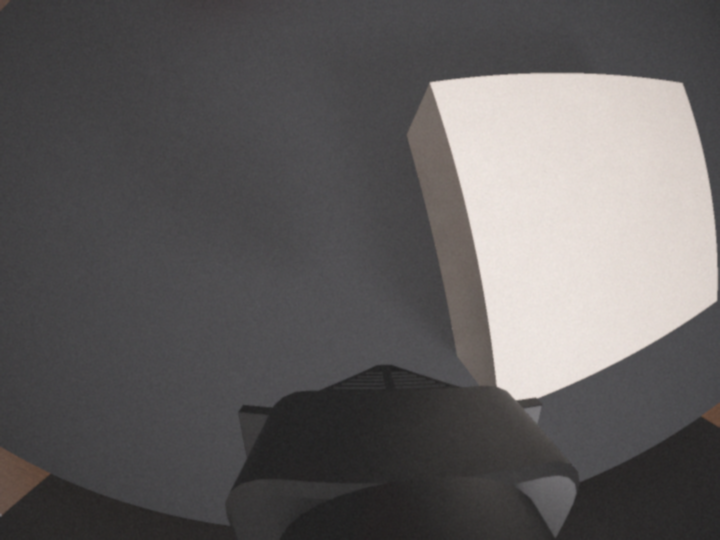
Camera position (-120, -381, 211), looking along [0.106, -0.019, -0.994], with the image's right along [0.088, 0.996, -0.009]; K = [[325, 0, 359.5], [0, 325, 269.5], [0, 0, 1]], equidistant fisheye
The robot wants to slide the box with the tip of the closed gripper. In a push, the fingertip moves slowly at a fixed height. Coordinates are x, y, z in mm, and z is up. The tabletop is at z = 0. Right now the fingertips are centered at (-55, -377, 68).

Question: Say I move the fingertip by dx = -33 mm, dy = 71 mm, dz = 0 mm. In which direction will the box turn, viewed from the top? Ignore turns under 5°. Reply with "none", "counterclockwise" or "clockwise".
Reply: none
